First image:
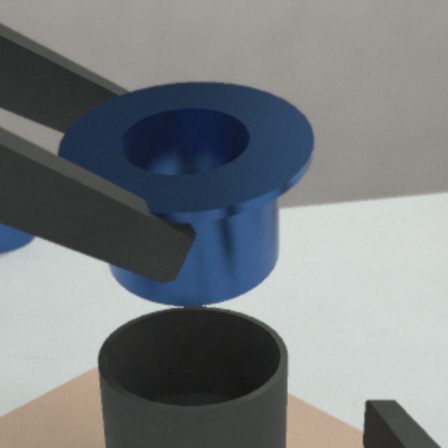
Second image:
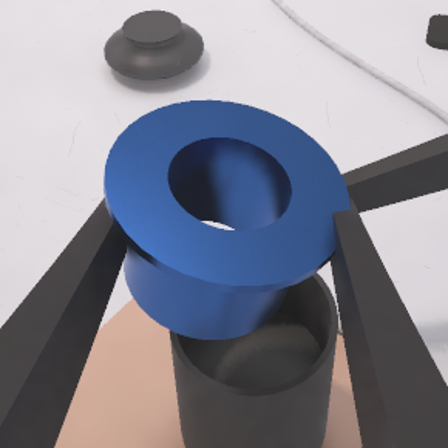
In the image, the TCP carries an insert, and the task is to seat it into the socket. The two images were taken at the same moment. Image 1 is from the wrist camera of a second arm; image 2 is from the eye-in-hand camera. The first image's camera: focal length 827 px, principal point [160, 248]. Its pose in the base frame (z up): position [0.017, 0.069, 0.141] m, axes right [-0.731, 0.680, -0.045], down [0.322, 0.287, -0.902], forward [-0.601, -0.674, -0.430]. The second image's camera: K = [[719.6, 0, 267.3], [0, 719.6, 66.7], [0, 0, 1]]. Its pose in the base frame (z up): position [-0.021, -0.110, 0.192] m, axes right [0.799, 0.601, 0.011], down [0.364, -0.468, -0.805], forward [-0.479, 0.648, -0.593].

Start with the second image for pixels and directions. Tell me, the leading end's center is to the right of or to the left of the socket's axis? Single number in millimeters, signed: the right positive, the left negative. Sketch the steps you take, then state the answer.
Leading end at [207, 265], socket at [253, 315]
Gap along the axis ≈ 18.5 mm
Pushed straight in, it lands at [210, 317]
Its miss has a component of 43.5 px to the left
Scale that way ≈ 4.45 px/mm
Offset = 43.5 / 4.45 = 9.8 mm
Final answer: -9.8
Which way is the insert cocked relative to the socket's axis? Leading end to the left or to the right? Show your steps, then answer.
Leading end at [207, 265]
20 mm back along its center line: [225, 200]
If it were straight, that would be at [203, 198]
The difference has a component of 21.8 px to the right
At about 5.19 px/mm, that's 21.8 / 5.19 = 4.2 mm
Its upper end leans asin(4.2 / 20) = 12° that way, so its leading end points to the left
Final answer: left
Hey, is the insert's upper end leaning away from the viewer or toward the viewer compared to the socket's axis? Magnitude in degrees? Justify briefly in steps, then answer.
Leading end at [207, 265]
20 mm back along its center line: [225, 200]
If it were straight, that would be at [203, 198]
The difference has a component of 1.2 px toward the viewer
At about 3.82 px/mm, that's 1.2 / 3.82 = 0.3 mm
Its upper end leans asin(0.3 / 20) = 1° that way, so its leading end points away from the viewer
Final answer: toward, 1°
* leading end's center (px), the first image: [192, 249]
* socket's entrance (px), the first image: [192, 353]
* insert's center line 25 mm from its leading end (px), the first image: [184, 141]
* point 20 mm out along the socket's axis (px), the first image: [189, 264]
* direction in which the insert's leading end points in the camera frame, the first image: [0.08, 0.79, 0.61]
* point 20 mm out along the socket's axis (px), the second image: [253, 257]
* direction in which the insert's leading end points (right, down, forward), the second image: [-0.22, 0.78, 0.58]
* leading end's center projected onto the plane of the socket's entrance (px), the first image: [195, 328]
